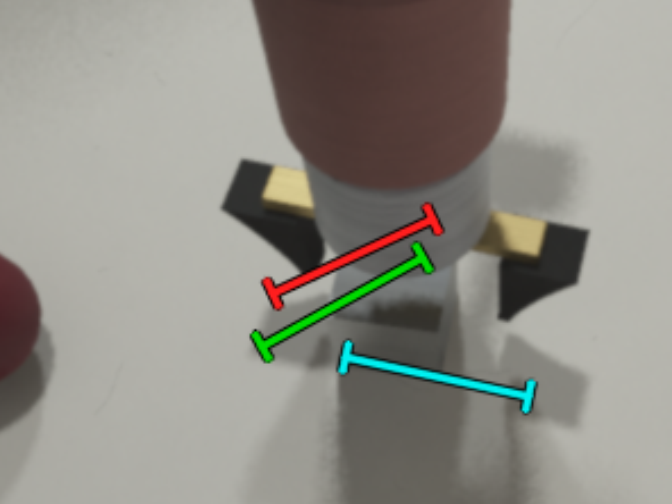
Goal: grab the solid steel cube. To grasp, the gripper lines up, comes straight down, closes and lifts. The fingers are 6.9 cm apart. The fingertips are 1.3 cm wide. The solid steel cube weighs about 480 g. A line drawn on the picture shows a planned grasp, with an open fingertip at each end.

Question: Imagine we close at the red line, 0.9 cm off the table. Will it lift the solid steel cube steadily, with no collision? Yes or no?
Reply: No
